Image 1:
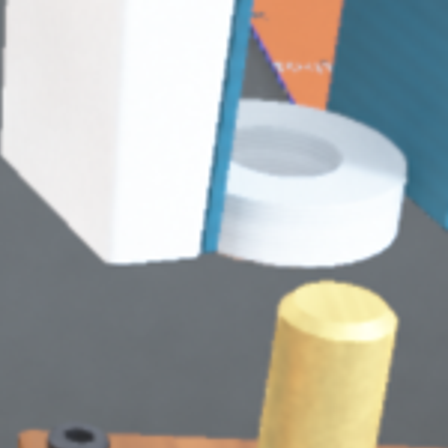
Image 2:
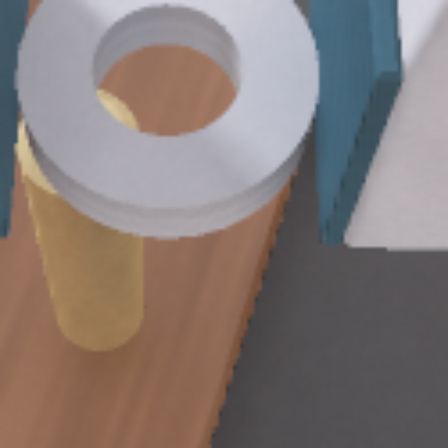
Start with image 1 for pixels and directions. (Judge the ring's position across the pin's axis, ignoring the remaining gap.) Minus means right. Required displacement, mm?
-7 mm
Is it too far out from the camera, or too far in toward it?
Too far in toward the camera, 2 mm.
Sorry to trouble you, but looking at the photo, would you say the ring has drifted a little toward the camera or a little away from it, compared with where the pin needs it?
toward
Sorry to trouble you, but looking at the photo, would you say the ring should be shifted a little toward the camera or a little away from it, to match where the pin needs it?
away
